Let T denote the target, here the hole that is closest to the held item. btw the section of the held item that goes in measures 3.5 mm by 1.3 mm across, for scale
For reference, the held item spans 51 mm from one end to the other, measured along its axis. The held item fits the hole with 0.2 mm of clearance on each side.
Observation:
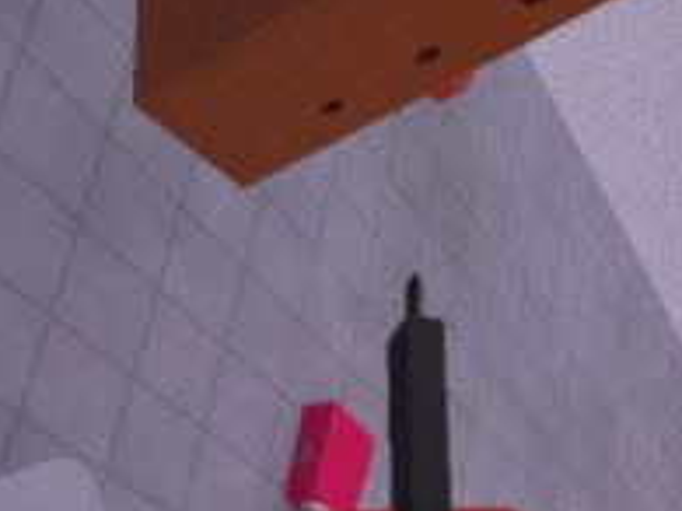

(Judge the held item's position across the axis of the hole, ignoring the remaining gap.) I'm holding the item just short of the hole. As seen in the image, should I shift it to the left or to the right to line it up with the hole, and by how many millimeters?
To the right, 3 mm
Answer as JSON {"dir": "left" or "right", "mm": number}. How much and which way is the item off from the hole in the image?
{"dir": "left", "mm": 3}
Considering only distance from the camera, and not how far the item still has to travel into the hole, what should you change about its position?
Move it closer to the camera
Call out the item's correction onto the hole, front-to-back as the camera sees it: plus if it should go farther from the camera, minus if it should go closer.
-2 mm
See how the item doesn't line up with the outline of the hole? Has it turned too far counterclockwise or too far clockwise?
counterclockwise
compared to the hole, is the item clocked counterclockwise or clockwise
counterclockwise
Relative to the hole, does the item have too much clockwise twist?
No.
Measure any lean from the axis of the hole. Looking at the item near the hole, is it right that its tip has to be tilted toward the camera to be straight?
Yes
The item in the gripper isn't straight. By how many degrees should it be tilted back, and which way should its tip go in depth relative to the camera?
2°, tip toward the camera
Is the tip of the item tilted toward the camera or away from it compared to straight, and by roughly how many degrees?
Away from the camera, 2°
